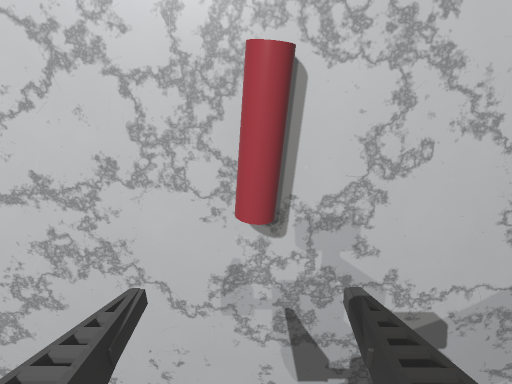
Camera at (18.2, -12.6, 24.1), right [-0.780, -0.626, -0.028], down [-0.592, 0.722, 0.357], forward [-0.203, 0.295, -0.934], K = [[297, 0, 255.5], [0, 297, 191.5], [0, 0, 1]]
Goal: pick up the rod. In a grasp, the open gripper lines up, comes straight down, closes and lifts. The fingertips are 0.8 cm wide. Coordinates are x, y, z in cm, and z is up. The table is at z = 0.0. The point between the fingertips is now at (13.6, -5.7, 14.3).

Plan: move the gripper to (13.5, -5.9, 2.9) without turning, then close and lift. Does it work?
No

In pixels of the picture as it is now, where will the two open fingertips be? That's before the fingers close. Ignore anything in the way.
(204, 193) and (308, 192)

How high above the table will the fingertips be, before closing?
2.9 cm

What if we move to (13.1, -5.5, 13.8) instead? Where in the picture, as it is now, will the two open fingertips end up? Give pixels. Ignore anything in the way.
(158, 296) and (344, 295)

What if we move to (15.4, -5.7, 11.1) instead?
(140, 233) and (301, 231)

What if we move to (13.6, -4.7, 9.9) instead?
(167, 252) and (310, 251)

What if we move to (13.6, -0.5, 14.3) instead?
(88, 366) and (260, 366)

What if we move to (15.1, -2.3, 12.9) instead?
(95, 302) and (261, 302)

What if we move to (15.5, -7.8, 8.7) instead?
(174, 184) and (319, 182)

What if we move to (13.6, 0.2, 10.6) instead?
(118, 314) and (254, 314)

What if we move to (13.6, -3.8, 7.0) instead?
(172, 238) and (294, 236)
